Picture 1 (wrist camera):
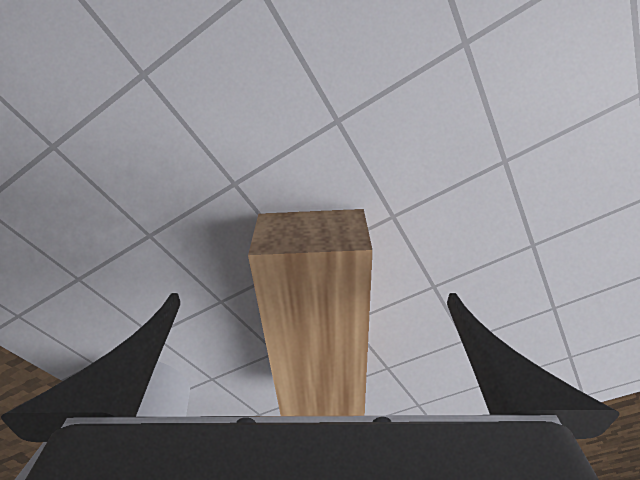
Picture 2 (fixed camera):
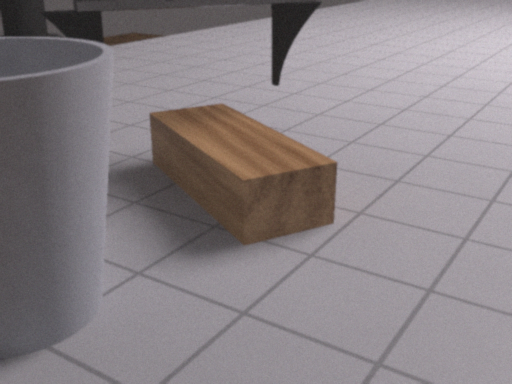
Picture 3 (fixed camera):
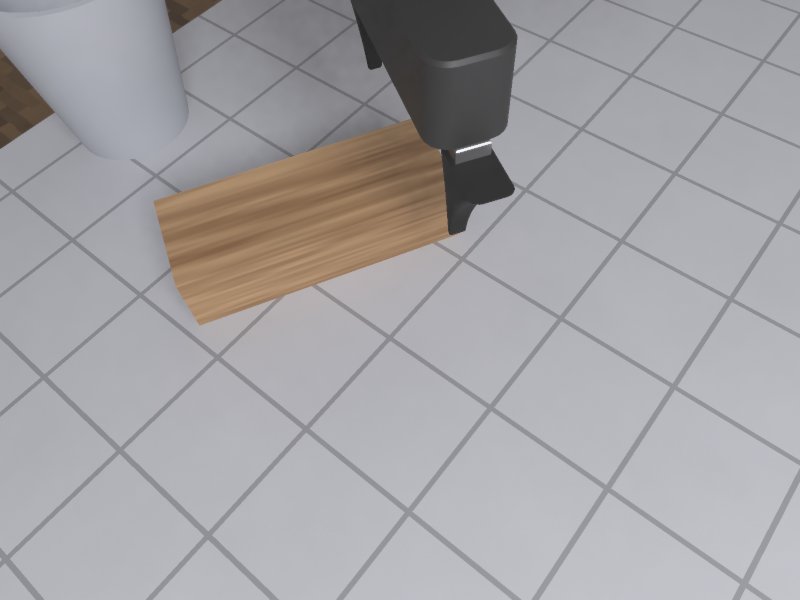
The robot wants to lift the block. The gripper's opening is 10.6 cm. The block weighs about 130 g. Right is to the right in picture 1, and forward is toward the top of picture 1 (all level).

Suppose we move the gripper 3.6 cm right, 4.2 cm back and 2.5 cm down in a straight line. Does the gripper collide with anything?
Yes
